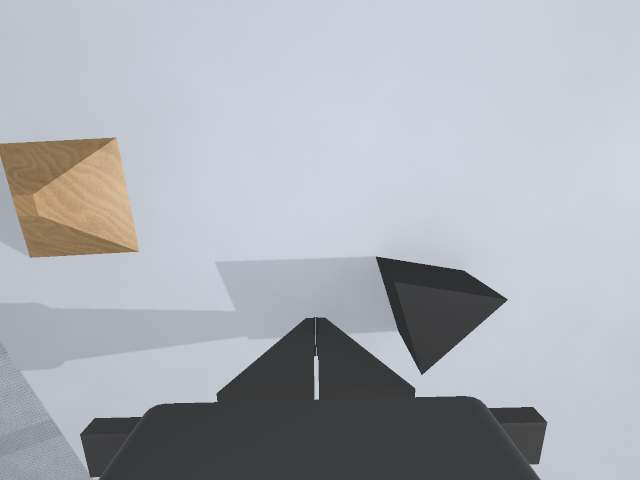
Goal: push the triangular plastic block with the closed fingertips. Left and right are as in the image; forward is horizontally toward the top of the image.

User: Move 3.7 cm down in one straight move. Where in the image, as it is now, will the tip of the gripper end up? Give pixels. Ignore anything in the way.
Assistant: (315, 294)

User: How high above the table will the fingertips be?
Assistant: -3.0 cm

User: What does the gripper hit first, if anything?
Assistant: The table

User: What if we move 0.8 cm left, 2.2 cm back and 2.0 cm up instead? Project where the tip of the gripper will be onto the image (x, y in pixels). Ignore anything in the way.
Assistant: (296, 400)

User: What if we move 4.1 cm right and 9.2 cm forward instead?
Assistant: (419, 115)

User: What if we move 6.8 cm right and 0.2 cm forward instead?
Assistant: (461, 320)

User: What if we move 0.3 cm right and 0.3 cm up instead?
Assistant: (322, 328)
